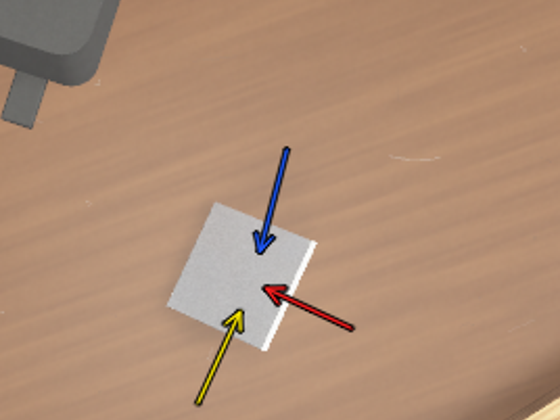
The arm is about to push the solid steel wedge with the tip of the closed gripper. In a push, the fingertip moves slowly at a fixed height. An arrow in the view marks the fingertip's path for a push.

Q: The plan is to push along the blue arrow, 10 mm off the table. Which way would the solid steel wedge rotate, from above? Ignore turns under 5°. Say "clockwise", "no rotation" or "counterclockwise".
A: no rotation
